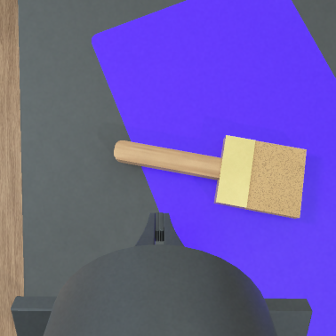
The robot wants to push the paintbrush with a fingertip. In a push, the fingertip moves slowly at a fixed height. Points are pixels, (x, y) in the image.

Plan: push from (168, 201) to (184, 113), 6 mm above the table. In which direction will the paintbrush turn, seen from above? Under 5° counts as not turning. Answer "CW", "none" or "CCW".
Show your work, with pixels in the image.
In the image, it goes mostly up.
The center of mass is at (228, 170).
The push's line passes left of the center of mass.
Pushing up, left of the center of mass, turns it clockwise.
Answer: CW
